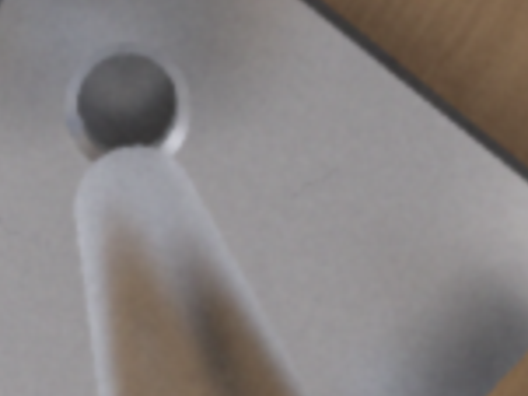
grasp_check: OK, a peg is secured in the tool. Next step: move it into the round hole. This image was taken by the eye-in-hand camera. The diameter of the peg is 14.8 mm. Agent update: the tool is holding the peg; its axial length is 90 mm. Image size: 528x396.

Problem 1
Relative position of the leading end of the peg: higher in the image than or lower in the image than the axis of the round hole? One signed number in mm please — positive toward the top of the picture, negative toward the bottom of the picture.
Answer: -5.5
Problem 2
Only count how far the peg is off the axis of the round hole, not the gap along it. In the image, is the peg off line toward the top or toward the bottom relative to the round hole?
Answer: Toward the bottom
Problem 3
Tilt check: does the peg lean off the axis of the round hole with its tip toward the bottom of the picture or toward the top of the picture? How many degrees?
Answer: Down, 1°
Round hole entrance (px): (128, 110)
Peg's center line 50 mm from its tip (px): (188, 369)
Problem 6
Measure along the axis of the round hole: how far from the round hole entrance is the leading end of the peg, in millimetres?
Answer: Hard to tell when looking along the axis: about 15 to 31 mm. A side view would settle it.
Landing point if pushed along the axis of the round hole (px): (128, 148)
